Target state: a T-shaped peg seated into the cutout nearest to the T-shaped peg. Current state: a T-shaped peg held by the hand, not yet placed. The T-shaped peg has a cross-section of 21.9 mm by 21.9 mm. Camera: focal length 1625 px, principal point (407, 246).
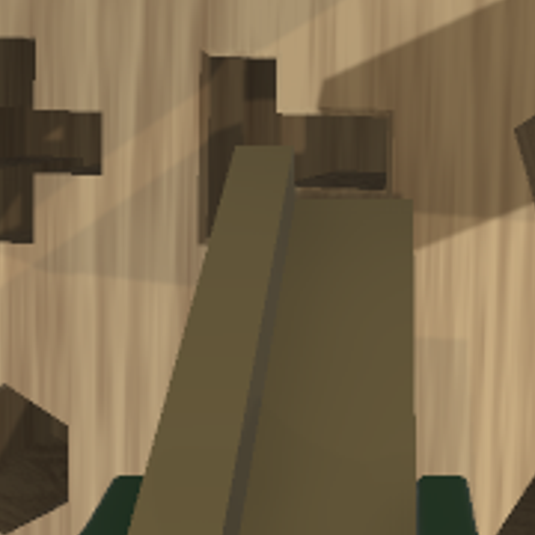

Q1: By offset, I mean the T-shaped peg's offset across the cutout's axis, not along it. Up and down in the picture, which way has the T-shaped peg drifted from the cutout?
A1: Down

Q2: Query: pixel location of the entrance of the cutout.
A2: (294, 150)

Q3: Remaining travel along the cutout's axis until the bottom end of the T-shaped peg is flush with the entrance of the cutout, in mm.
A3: Can't tell exactly from nearly end-on: about 0 to 8 mm. A side view would settle it.

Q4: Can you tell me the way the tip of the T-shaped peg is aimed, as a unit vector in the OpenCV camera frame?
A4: [0.00, -0.40, 0.91]

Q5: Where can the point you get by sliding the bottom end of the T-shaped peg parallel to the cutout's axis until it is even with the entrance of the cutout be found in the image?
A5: (333, 221)

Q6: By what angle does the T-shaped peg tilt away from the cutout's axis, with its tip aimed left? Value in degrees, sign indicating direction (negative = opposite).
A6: 10

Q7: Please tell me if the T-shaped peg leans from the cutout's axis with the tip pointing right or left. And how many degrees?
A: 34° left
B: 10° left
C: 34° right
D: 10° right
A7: B

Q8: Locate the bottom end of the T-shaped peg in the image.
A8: (326, 223)

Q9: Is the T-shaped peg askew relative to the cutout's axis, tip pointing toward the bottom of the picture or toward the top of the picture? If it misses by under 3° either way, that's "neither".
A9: Up

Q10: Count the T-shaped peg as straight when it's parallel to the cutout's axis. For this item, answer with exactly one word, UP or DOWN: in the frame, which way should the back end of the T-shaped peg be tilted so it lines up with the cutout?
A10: UP
